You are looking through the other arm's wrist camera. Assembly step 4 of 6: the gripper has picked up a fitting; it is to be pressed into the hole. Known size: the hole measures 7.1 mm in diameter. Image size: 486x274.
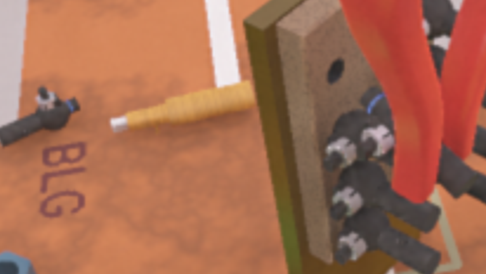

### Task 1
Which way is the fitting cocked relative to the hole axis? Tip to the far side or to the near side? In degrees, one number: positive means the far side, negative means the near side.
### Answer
-8
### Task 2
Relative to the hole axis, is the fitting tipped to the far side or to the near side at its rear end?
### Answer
Far side
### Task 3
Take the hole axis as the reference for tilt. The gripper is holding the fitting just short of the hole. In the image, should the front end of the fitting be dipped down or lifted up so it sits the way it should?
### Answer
down
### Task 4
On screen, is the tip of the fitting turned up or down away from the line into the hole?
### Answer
up
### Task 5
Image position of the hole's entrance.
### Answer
(335,71)
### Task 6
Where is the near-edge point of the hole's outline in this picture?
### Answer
(329,68)
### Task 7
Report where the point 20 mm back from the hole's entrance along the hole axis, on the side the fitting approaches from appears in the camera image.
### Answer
(396,99)
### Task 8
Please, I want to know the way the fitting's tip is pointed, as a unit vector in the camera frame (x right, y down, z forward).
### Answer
[-0.69, -0.66, 0.30]
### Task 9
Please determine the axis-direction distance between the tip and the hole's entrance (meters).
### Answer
0.0120
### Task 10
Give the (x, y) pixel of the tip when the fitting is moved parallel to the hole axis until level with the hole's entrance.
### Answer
(332,77)
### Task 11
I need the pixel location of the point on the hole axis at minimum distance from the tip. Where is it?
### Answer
(371,88)
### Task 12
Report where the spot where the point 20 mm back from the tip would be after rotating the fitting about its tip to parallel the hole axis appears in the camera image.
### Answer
(431,124)
